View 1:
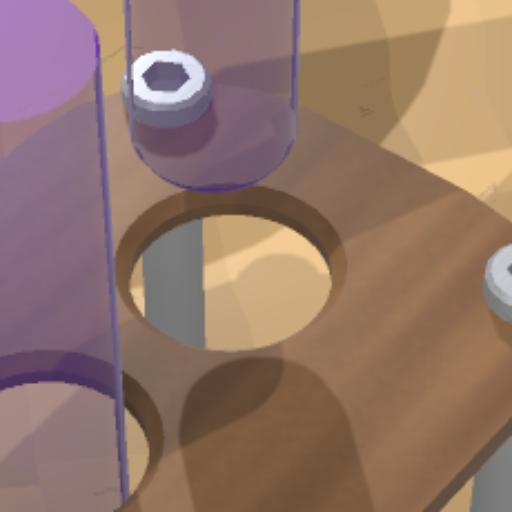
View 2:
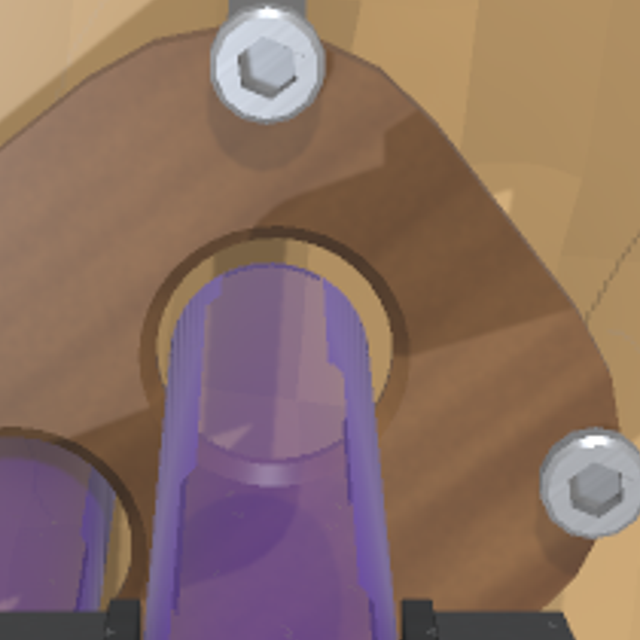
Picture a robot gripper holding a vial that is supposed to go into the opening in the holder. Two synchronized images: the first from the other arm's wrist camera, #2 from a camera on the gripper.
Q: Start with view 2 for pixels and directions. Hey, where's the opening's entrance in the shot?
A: (274, 358)
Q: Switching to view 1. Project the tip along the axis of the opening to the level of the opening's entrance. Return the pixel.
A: (215, 234)
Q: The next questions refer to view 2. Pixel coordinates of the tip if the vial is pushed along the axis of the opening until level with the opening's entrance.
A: (269, 307)
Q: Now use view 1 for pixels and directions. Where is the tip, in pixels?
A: (213, 138)
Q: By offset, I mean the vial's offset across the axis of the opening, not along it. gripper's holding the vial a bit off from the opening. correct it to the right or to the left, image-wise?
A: to the right
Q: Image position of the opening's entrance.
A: (230, 265)
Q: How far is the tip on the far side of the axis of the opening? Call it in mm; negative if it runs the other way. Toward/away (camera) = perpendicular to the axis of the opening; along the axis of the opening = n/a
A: 3.1
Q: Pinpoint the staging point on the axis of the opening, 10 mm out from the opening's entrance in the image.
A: (229, 162)
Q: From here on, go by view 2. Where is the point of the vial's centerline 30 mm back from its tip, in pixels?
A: (269, 556)
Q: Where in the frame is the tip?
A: (269, 353)
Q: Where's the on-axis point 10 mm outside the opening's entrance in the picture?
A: (274, 410)
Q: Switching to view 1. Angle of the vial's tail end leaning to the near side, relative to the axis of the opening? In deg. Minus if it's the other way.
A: 2
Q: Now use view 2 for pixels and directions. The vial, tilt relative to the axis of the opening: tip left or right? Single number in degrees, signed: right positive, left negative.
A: 0
